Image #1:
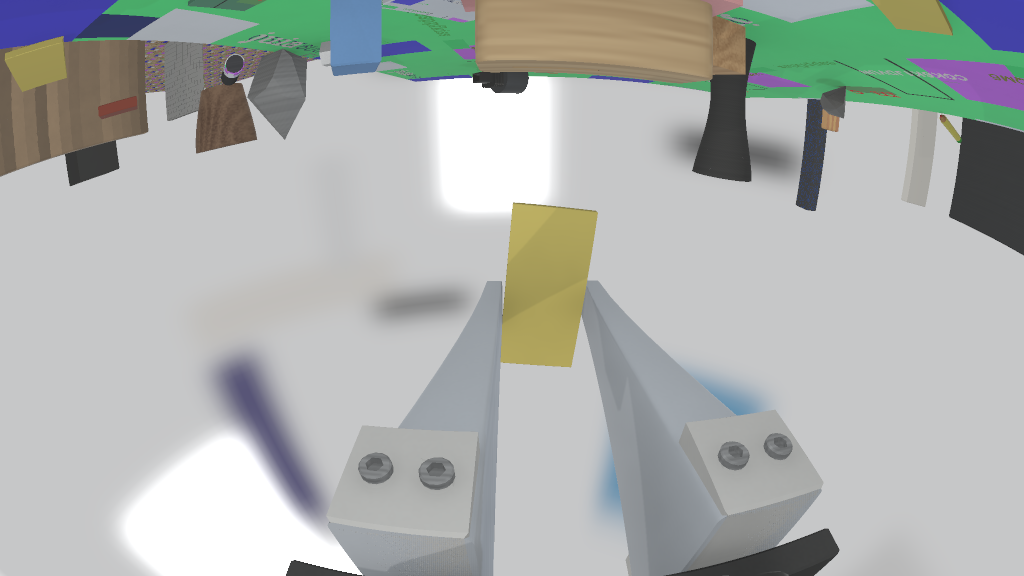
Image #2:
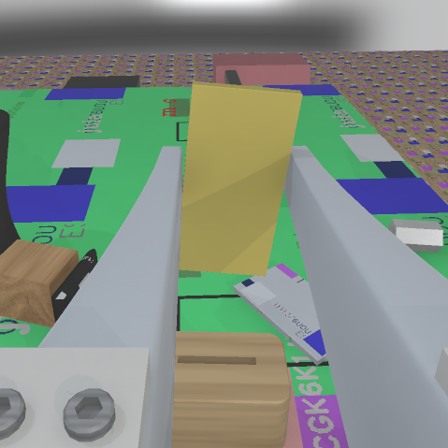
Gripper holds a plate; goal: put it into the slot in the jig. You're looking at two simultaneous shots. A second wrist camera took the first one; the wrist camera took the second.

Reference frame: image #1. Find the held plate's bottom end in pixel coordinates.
[555, 206]
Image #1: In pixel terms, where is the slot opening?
[556, 68]
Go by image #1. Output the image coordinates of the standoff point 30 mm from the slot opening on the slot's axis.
[555, 157]
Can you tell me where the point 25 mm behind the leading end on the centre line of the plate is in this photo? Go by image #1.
[546, 278]
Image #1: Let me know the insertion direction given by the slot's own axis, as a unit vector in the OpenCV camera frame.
[-0.01, -0.91, -0.43]
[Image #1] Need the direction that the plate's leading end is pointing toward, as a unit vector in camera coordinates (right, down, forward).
[0.09, -0.92, -0.38]
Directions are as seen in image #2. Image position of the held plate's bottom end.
[220, 270]
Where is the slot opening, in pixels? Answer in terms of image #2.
[216, 360]
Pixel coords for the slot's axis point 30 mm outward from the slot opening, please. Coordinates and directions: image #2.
[217, 294]
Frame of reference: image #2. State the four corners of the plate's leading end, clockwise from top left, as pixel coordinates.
[175, 263], [264, 270], [265, 276], [175, 270]
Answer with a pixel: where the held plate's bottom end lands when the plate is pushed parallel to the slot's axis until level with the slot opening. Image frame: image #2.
[218, 375]
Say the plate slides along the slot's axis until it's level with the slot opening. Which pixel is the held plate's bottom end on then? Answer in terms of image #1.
[557, 65]
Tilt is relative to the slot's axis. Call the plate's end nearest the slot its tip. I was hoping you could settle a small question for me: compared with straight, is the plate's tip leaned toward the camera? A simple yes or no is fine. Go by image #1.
No
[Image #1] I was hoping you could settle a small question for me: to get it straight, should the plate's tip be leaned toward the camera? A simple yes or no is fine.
Yes
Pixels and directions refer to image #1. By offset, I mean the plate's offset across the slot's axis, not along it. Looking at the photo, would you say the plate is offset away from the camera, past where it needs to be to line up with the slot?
No
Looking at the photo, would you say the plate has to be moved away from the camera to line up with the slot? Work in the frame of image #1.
Yes
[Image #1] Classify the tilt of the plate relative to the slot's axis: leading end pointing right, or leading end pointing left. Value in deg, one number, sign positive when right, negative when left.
5
